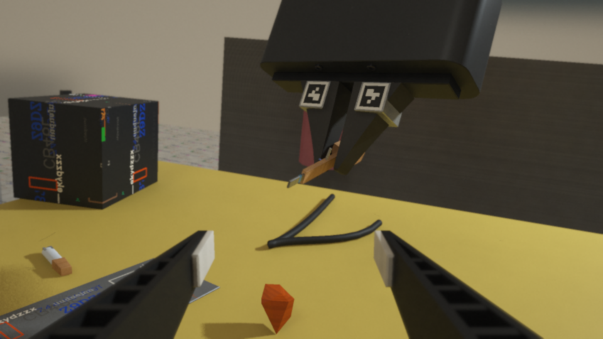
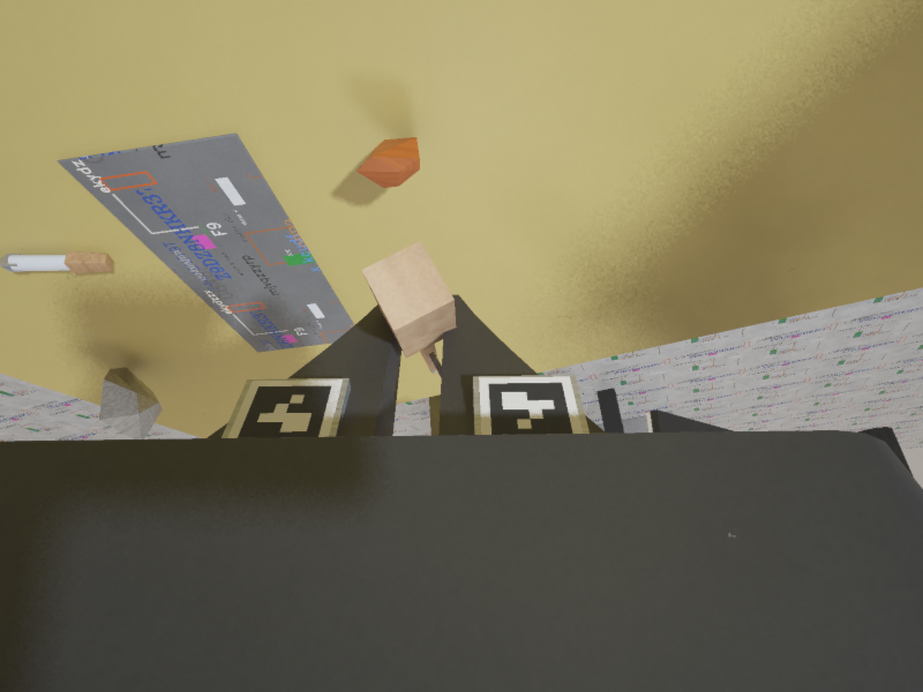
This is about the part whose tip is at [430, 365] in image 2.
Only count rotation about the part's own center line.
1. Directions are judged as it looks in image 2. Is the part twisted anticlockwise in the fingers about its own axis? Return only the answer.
Yes

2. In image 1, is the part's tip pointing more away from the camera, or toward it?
Toward
